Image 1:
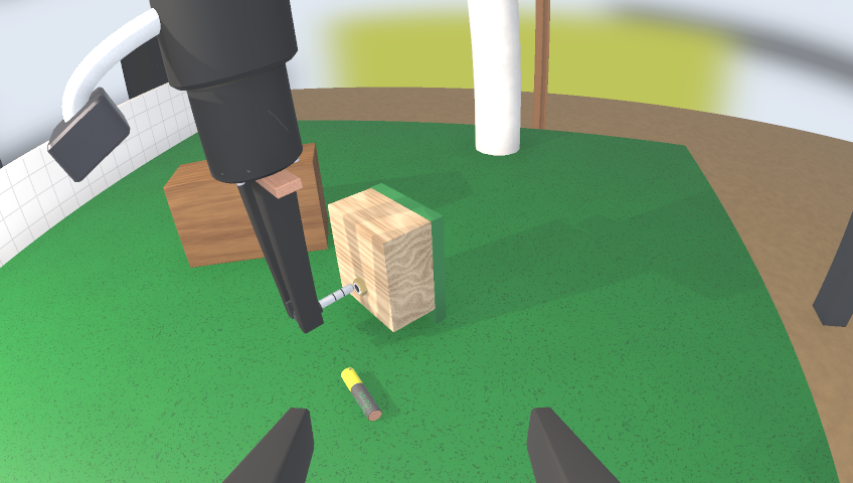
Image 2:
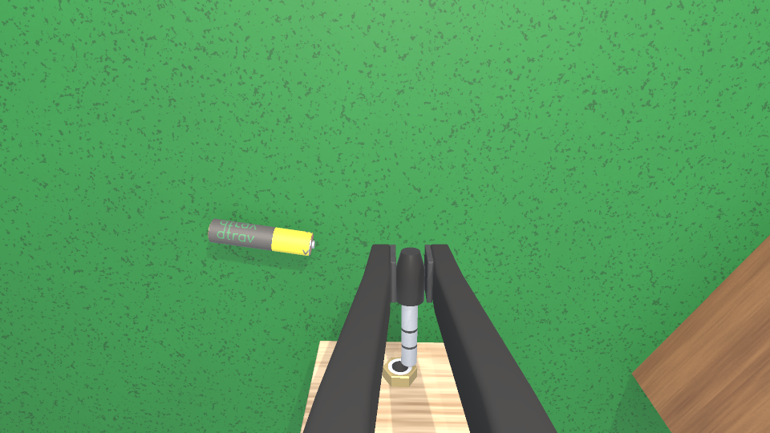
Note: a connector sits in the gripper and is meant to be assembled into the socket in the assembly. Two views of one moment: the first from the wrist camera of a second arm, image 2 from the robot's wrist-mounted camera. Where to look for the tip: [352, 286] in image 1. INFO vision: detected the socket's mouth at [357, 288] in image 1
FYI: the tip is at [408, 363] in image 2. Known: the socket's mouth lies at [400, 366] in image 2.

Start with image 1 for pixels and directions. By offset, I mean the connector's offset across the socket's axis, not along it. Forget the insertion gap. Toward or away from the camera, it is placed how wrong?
Too far away from the camera
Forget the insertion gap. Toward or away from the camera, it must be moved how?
Toward the camera
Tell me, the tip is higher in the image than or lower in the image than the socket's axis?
higher
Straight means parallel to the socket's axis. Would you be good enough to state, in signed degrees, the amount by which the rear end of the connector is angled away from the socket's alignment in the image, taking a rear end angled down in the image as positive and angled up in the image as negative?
+3°
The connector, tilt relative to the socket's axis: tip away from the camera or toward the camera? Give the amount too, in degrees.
1° toward
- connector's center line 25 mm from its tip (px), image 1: [324, 302]
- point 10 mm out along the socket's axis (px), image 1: [345, 294]
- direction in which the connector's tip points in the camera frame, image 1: [0.76, -0.43, 0.49]
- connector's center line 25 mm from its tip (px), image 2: [409, 310]
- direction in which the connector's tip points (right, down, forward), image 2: [0.00, 0.94, 0.34]
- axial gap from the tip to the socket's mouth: 2.0 mm
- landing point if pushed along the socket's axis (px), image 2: [408, 367]
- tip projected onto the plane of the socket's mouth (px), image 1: [354, 285]
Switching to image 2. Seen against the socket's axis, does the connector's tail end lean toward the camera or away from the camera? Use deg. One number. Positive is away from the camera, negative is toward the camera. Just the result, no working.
3
